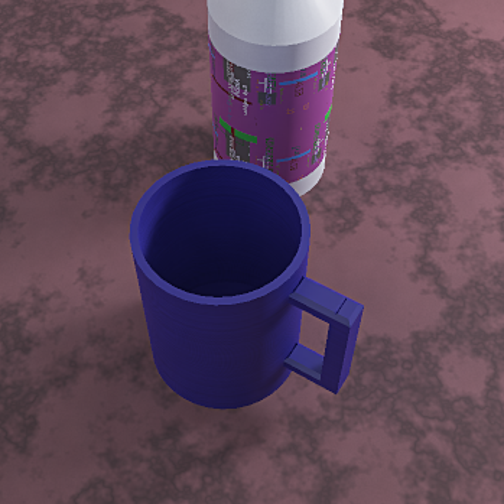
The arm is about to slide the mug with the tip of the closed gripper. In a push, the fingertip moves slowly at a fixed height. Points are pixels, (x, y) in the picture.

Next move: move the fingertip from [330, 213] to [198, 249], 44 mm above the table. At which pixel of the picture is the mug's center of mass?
[234, 304]

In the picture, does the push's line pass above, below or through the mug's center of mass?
Above it

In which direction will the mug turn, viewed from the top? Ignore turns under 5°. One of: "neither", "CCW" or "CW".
CCW
